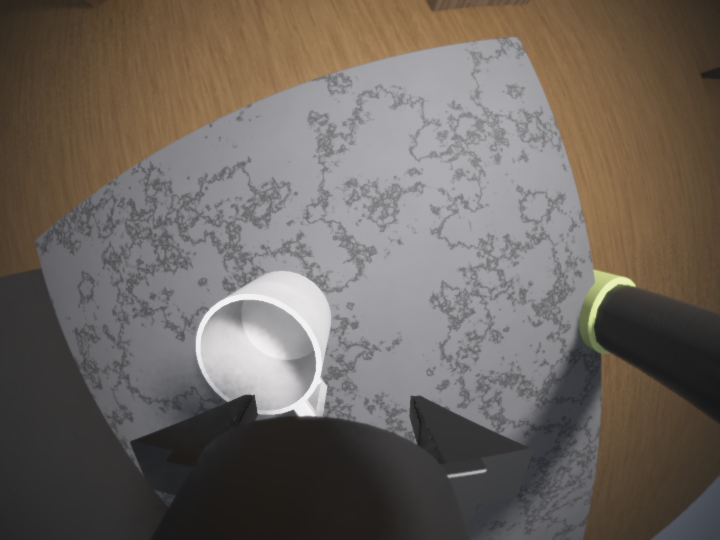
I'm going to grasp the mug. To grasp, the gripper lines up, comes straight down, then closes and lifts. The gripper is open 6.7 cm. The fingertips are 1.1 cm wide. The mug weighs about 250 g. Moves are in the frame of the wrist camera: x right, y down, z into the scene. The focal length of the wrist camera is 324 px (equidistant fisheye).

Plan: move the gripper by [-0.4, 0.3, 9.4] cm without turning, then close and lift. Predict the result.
It's held firmly, and lifts cleanly.
